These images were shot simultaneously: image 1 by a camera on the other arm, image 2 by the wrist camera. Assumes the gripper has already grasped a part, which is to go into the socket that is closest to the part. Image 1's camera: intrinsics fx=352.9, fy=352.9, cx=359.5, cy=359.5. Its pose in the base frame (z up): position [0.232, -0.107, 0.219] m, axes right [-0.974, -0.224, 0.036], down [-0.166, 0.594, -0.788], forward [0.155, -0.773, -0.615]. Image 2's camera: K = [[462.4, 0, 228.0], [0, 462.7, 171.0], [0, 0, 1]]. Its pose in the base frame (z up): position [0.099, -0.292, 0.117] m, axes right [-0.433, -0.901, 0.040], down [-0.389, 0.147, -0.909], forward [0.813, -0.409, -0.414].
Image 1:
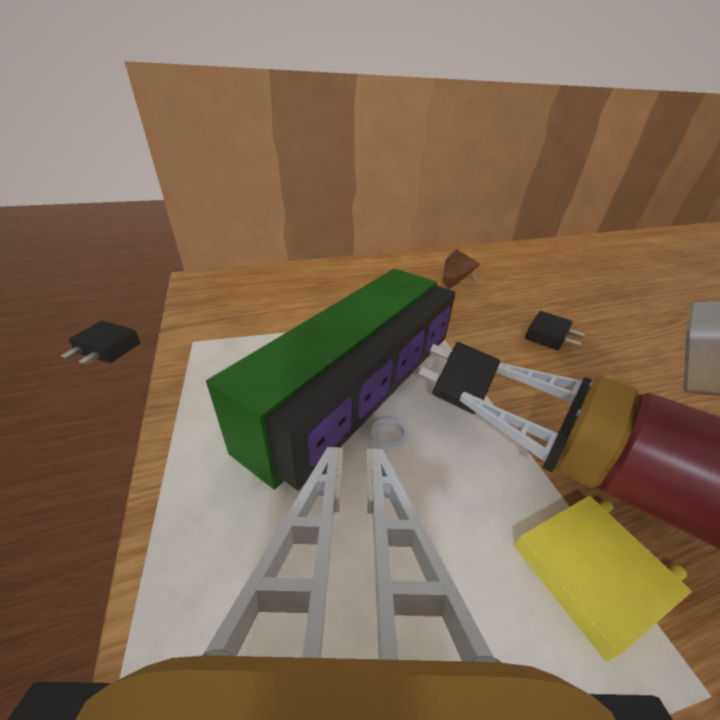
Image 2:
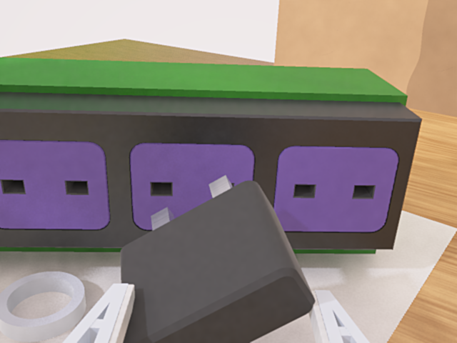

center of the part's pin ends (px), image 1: (425, 359)
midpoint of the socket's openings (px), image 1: (410, 355)
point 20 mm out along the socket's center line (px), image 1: (432, 365)
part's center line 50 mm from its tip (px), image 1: (484, 385)
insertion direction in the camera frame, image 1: [-0.81, -0.38, 0.44]
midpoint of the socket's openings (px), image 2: (192, 189)
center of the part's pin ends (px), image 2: (190, 198)
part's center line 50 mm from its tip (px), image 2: (219, 322)
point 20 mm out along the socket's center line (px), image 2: (190, 217)
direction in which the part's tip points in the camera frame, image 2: [-0.21, -0.56, 0.81]
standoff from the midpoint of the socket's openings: 13 mm
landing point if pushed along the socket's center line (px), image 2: (191, 181)
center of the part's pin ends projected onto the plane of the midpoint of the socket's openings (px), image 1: (411, 352)

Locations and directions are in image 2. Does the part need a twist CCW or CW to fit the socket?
It needs a 31° twist CW.

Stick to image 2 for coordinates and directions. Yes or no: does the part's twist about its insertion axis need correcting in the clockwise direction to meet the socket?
Yes

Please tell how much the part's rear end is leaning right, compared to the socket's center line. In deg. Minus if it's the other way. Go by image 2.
10

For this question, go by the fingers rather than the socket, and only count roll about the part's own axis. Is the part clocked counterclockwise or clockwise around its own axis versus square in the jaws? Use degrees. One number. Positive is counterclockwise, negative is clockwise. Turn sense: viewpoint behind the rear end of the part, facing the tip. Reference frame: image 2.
29

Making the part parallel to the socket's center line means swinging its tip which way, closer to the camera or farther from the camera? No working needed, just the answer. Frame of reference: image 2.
farther

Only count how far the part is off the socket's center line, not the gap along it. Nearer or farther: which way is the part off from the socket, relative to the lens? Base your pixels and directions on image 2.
Nearer

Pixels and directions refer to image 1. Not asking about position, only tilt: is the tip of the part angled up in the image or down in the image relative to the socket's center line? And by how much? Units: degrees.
up, 1°

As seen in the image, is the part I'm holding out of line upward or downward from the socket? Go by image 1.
upward
